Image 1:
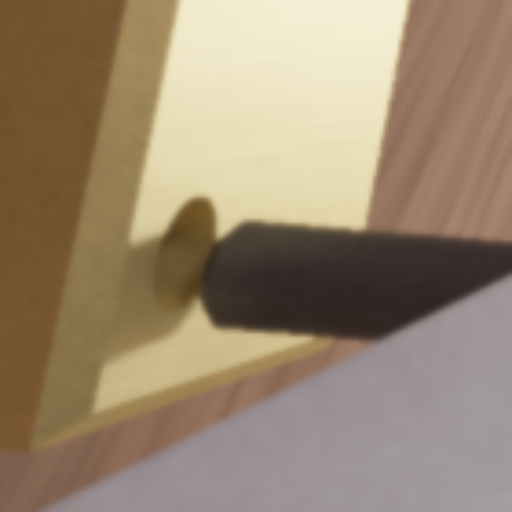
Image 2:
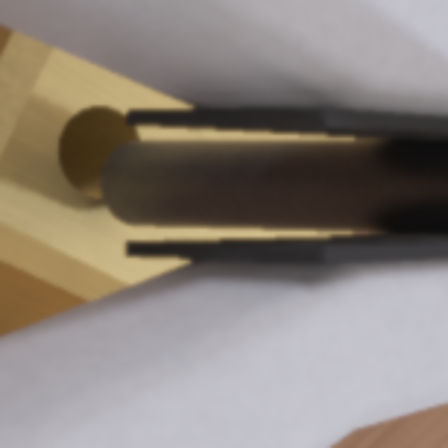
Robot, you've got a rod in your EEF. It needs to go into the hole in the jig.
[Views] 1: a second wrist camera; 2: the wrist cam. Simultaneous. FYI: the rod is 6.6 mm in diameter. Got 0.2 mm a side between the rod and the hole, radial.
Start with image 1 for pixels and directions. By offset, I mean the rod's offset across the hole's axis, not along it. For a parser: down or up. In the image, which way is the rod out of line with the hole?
down
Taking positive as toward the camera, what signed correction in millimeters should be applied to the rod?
+2.8 mm
